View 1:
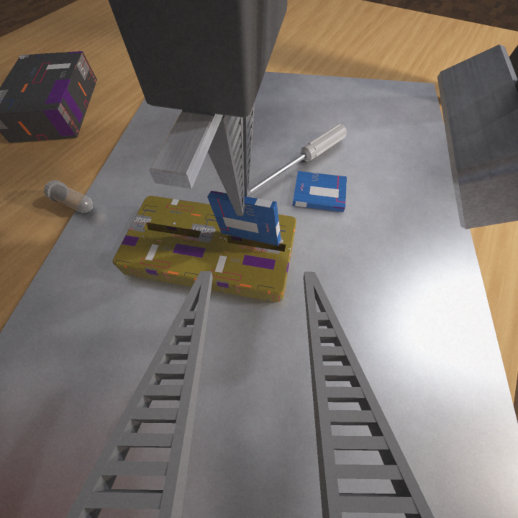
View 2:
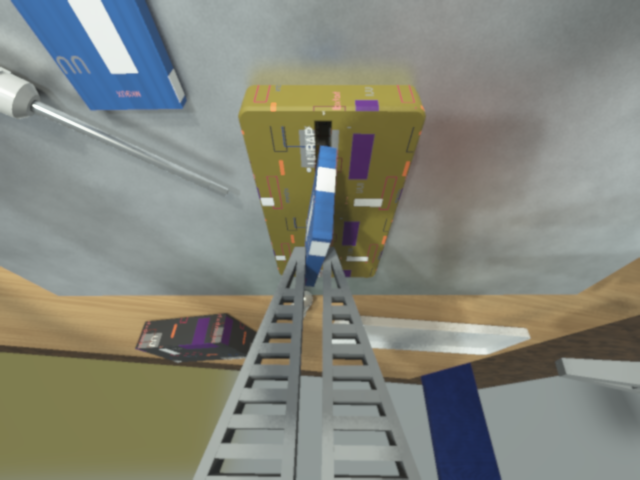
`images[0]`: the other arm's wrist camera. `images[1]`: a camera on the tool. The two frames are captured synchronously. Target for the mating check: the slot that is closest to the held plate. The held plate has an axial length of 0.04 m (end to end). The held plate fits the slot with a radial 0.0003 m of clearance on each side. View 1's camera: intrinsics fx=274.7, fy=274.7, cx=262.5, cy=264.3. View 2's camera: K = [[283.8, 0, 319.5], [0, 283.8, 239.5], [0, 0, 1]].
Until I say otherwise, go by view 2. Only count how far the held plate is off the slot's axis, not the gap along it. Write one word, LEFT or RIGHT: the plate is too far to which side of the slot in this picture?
LEFT
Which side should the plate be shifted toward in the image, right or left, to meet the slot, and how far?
Right, 1.2 mm
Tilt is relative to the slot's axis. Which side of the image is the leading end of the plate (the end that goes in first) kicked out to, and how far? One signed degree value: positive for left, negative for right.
-3°
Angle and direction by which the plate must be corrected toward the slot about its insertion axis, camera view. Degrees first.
8° counterclockwise
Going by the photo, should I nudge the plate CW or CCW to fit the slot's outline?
Nudge it 8° CCW.
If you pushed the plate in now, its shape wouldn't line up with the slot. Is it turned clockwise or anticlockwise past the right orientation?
It's turned clockwise past it.
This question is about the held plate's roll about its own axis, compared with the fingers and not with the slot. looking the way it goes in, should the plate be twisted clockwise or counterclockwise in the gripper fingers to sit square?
counterclockwise
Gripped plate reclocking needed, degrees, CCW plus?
+8°
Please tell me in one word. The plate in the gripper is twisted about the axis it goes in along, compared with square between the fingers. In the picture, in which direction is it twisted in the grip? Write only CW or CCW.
CW
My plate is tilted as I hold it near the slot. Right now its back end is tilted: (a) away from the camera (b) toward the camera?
a
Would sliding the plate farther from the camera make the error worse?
Yes
